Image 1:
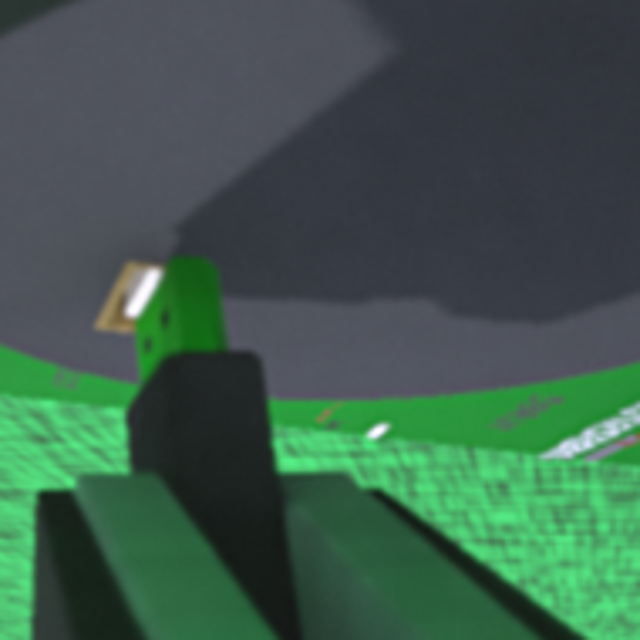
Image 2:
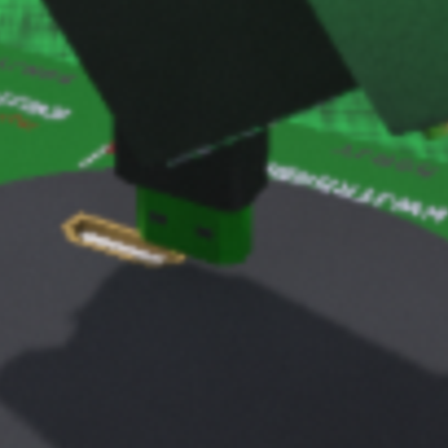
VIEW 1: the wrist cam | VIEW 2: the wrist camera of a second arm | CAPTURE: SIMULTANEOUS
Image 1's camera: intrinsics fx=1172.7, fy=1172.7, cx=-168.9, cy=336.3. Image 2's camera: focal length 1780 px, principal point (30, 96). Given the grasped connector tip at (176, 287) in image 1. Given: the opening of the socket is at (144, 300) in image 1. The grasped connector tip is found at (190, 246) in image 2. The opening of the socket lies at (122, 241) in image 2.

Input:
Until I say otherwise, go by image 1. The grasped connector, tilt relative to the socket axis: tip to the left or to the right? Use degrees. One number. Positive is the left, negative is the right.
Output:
7.1

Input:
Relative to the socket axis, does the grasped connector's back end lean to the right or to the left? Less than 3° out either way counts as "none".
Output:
Right

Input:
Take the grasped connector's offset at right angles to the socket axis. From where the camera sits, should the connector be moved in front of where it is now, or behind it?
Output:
behind

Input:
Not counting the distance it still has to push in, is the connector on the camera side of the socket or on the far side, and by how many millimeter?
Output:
On the camera side, 9 mm.

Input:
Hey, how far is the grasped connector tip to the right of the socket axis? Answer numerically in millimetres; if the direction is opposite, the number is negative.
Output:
3

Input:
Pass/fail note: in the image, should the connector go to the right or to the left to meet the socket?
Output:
To the left
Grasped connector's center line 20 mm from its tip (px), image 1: (202, 506)
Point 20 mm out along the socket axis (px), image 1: (138, 499)
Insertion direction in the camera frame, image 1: [0.12, -0.93, 0.36]
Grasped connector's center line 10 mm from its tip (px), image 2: (190, 174)
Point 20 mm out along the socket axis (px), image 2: (130, 90)
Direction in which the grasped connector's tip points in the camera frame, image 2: [0.04, 0.87, 0.49]
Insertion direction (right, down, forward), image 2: [-0.02, 0.92, 0.40]
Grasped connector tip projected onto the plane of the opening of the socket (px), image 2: (189, 266)
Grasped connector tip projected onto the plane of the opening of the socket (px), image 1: (176, 260)
